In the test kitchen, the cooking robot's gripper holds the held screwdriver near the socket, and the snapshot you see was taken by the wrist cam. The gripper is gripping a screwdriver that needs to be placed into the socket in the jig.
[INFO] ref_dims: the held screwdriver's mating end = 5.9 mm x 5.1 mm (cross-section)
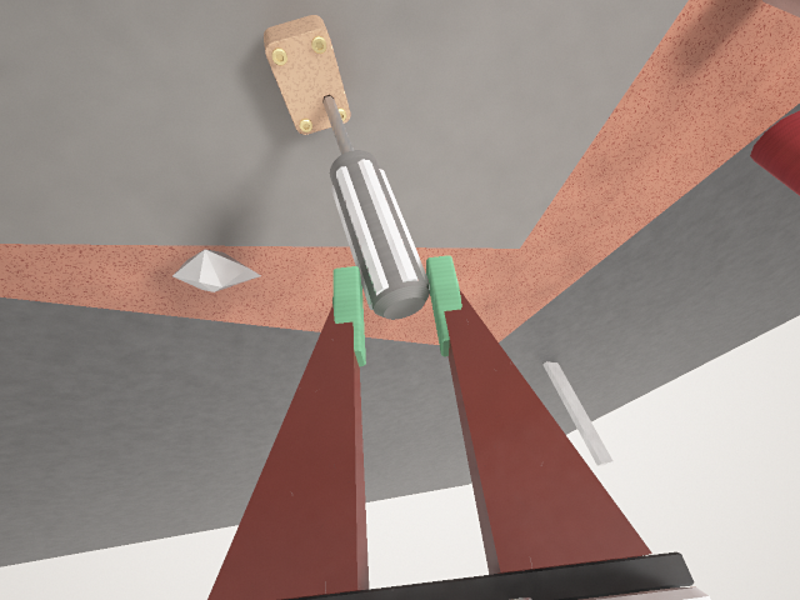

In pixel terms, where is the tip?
[328, 100]

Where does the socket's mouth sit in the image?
[328, 100]

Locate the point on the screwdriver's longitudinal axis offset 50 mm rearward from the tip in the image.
[354, 172]

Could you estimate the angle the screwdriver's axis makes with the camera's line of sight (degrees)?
36°

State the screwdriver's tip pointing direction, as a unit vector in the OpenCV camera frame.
[-0.31, -0.85, 0.43]

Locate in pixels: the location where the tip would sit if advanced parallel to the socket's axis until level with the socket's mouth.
[328, 100]

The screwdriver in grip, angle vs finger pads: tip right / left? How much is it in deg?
Left, 12°

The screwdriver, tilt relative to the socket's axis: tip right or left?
Left

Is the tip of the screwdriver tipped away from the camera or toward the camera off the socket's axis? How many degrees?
Toward, 9°

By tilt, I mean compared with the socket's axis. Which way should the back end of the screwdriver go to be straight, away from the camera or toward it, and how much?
Toward the camera, 9 degrees.
